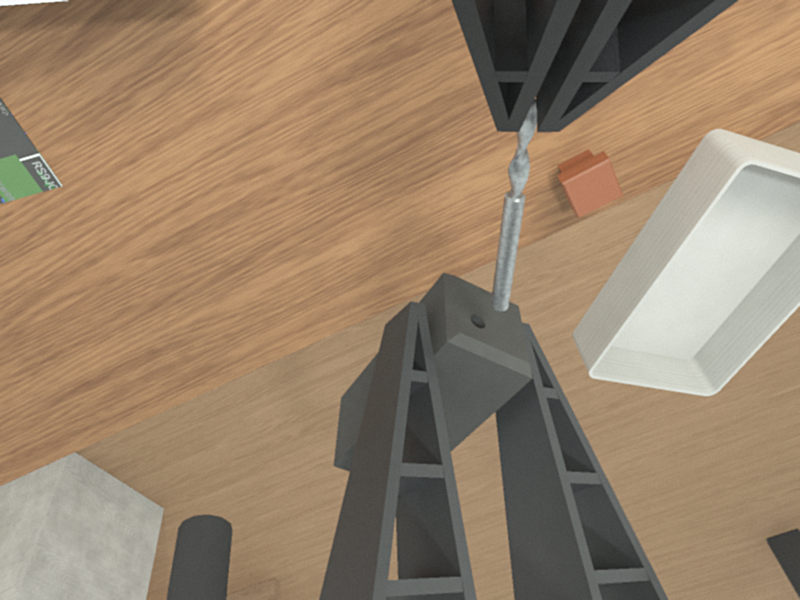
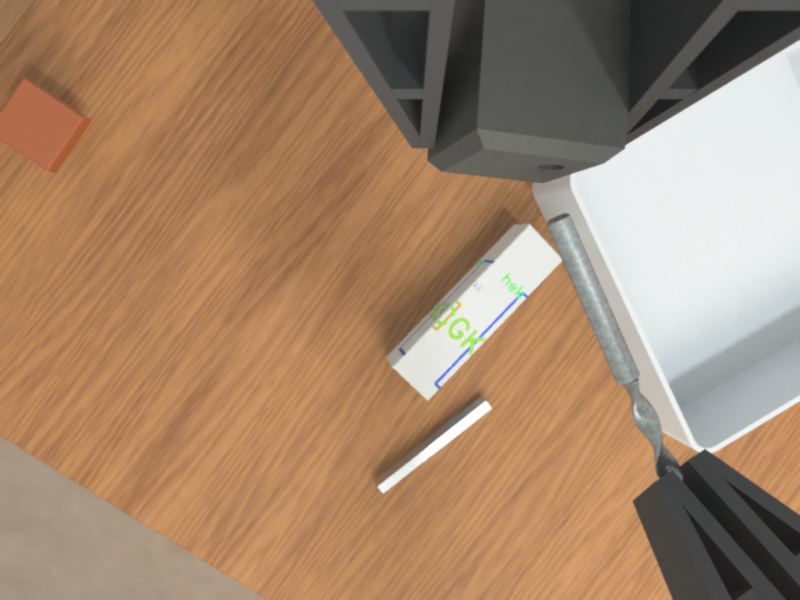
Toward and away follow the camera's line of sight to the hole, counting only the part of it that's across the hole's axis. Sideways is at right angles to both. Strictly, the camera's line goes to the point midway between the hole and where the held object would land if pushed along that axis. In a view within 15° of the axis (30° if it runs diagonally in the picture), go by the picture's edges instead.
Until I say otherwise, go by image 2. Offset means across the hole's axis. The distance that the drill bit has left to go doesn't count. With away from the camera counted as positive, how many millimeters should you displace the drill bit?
2.1 mm
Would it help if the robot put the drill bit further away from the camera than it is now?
Yes
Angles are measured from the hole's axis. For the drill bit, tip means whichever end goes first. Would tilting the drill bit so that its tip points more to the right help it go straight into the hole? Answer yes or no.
yes
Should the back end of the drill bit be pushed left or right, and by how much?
Left, 27°
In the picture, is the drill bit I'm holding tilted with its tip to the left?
Yes
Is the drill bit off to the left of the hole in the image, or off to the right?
It's off to the right.
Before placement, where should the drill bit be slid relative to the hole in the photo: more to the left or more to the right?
It should be slid more to the left.
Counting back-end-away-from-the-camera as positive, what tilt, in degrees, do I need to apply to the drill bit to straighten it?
-15 degrees
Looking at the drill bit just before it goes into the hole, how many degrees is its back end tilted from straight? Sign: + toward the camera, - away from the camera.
-15°
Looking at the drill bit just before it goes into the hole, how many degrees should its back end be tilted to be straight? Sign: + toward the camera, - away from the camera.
+15°
